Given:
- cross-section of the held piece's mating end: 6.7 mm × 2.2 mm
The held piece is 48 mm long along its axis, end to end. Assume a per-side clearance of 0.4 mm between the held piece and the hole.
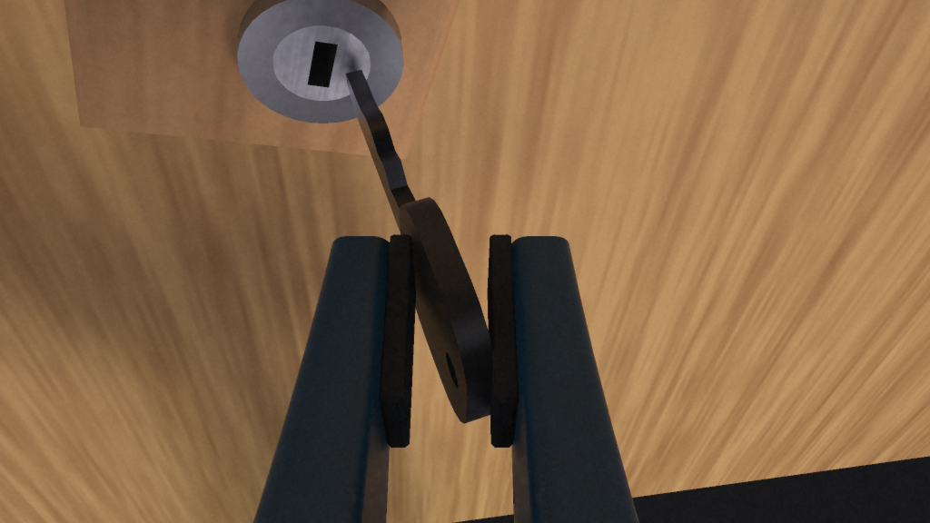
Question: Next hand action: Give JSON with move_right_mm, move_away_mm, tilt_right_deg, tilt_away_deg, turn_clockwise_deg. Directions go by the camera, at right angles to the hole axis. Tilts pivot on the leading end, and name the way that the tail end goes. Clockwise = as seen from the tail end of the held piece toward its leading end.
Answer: {"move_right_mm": -4.1, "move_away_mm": -1.0, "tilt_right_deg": -12, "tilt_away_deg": -3, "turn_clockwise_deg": 17}

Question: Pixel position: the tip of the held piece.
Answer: (354, 77)

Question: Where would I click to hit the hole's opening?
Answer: (322, 64)

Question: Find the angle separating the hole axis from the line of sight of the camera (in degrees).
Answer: 41

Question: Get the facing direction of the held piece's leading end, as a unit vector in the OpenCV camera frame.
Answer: [-0.34, -0.81, 0.48]

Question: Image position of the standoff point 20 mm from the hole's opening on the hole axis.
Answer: (327, 179)

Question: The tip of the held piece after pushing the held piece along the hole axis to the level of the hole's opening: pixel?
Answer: (353, 70)

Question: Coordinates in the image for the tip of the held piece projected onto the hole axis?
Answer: (322, 72)
